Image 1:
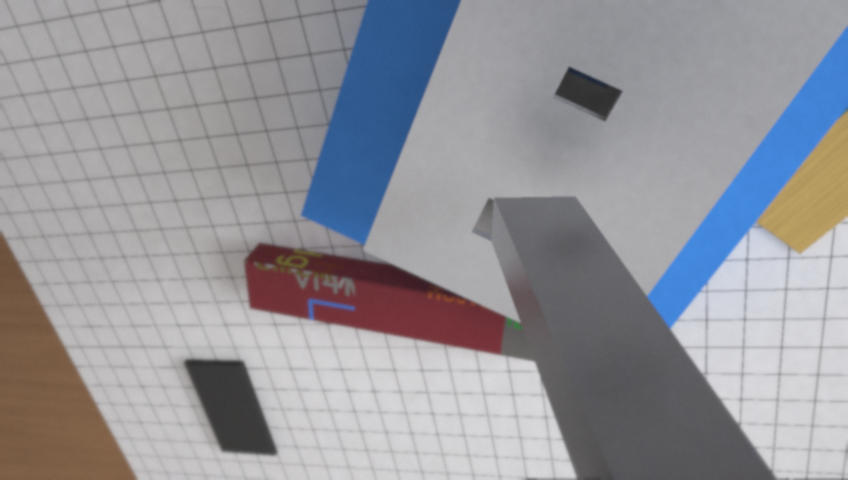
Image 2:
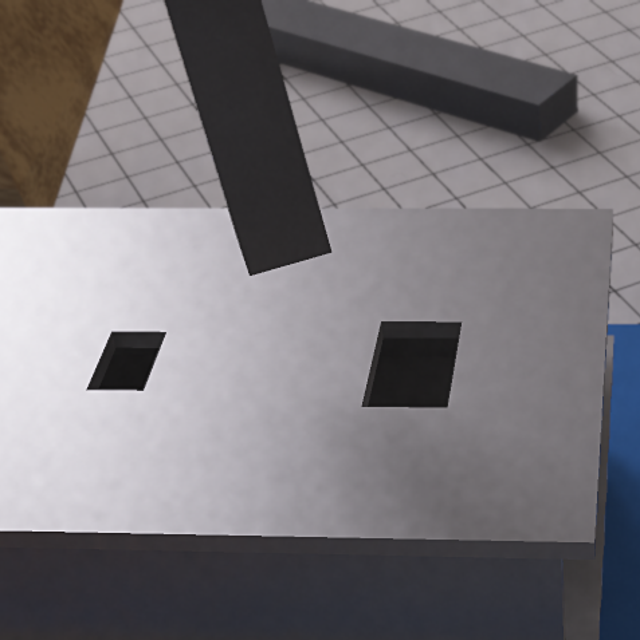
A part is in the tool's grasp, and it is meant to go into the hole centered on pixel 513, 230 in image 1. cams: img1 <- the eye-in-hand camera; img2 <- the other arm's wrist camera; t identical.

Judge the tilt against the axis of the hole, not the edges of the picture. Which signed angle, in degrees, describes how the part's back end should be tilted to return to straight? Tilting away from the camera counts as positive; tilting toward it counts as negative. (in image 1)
+7°

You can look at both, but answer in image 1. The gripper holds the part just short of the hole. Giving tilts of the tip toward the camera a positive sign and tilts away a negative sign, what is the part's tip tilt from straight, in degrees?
-7°

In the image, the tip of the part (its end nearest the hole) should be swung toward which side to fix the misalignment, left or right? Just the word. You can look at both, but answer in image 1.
right

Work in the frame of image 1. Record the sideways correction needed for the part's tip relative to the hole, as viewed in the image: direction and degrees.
Right, 17°

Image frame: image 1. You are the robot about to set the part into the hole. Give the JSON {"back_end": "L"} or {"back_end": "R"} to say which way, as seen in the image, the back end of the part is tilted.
{"back_end": "R"}

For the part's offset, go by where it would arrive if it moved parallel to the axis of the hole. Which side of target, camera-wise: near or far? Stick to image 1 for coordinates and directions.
Near.

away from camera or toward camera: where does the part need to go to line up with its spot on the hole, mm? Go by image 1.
away from camera, 12 mm

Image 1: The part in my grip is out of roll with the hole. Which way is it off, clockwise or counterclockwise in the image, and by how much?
Counterclockwise, by 21°.

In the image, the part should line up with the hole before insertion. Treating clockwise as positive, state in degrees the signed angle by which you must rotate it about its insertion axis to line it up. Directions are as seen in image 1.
+21°

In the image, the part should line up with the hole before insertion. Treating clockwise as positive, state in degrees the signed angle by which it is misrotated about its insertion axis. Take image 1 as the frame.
-21°

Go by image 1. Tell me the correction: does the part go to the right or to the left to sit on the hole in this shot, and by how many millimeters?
To the left, 3 millimeters

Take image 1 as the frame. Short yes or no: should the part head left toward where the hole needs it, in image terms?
Yes
